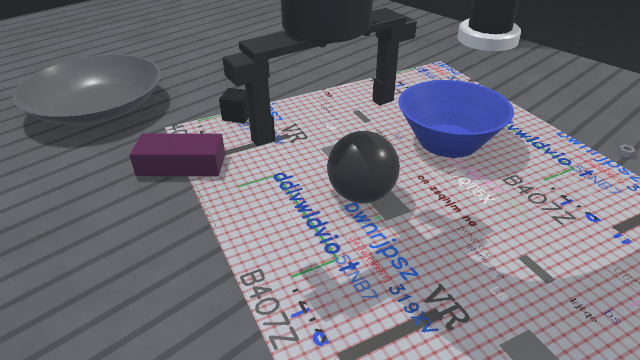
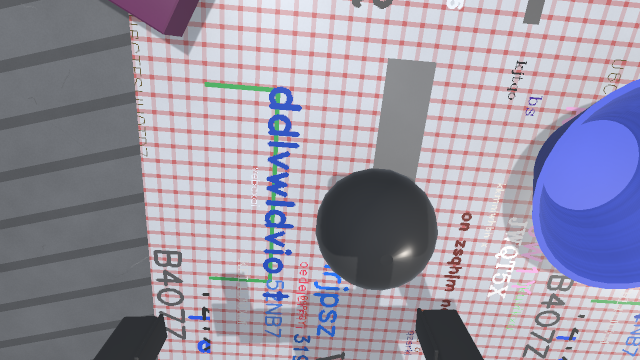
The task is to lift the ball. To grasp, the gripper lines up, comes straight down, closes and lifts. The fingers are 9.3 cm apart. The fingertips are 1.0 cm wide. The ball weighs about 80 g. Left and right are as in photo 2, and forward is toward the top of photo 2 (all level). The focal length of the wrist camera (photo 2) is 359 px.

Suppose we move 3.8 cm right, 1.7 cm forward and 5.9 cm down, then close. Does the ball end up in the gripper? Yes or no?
Yes

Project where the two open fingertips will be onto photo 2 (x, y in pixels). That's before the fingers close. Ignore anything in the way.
[280, 214] and [460, 210]
